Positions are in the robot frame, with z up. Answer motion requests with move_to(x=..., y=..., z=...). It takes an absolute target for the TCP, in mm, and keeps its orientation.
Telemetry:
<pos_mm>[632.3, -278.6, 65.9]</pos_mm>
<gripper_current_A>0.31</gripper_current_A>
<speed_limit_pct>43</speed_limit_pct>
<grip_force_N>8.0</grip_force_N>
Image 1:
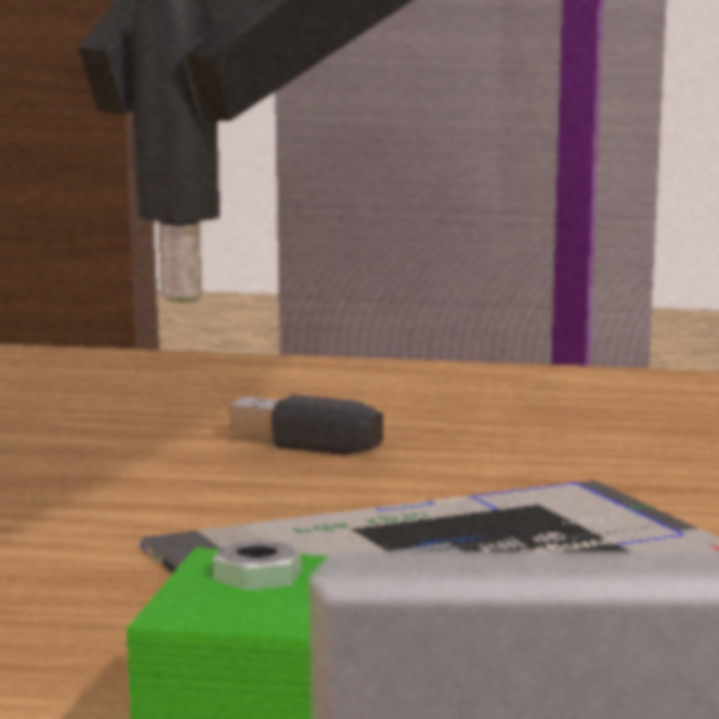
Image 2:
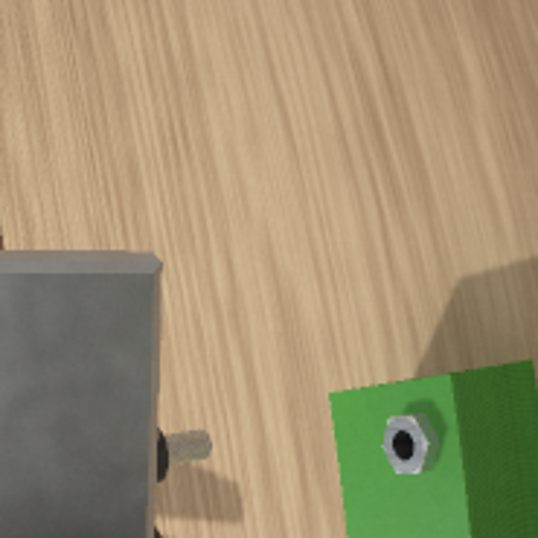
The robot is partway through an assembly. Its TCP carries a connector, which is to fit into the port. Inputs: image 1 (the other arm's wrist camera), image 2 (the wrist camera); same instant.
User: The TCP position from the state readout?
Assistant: [632.3, -278.6, 65.9]
